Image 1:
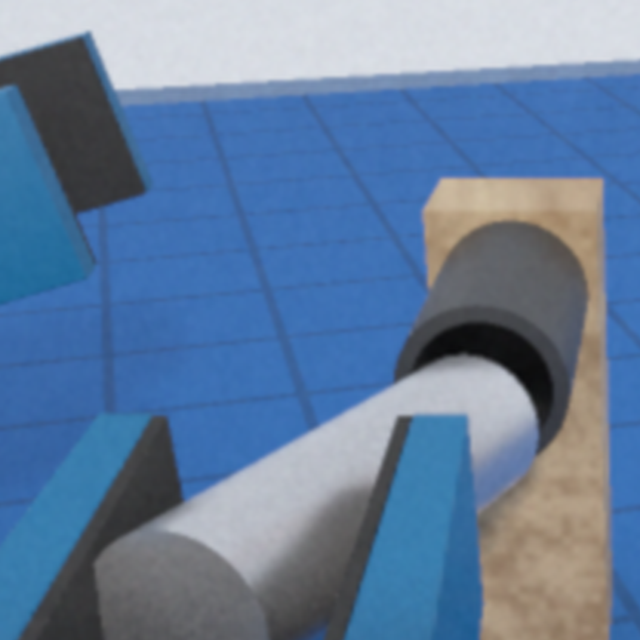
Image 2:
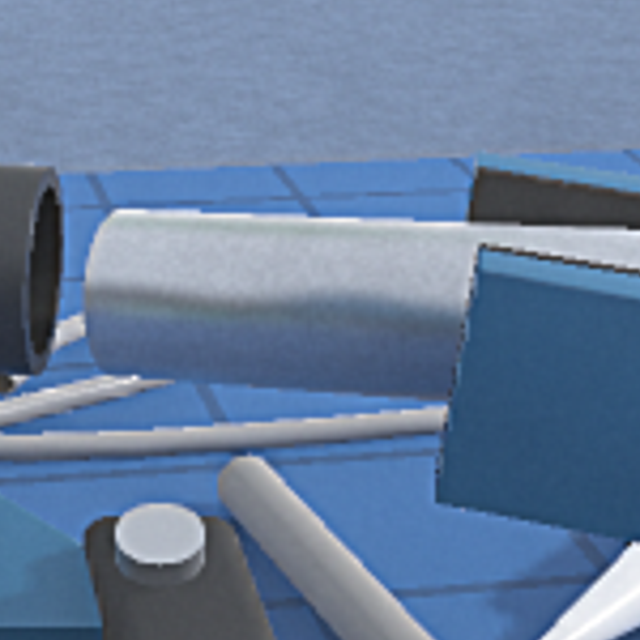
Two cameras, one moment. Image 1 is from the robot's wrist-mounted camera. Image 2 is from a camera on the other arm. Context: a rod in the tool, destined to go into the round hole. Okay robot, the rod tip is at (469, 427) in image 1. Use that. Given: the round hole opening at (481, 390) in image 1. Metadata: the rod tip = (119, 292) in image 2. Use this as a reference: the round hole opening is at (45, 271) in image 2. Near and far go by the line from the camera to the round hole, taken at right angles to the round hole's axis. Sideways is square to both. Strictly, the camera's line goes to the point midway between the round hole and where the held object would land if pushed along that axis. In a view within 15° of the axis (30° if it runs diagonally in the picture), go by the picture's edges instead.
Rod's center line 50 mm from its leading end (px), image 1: (257, 571)
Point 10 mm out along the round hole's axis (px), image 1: (471, 420)
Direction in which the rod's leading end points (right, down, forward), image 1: [0.26, -0.31, 0.91]
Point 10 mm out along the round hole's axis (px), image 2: (140, 277)
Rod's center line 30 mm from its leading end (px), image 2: (398, 309)
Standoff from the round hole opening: 8 mm
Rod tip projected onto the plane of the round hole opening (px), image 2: (44, 287)
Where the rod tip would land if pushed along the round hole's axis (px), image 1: (477, 402)
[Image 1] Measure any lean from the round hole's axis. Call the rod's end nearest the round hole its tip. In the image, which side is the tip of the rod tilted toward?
Right
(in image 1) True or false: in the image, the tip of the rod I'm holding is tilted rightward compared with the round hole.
True
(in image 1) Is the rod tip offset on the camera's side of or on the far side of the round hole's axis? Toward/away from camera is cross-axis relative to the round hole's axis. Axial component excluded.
Far side
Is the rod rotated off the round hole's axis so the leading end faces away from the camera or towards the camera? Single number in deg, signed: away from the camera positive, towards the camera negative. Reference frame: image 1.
1
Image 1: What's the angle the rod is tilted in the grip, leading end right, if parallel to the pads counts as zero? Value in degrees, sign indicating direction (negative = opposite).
15
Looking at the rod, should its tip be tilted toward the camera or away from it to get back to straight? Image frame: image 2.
toward
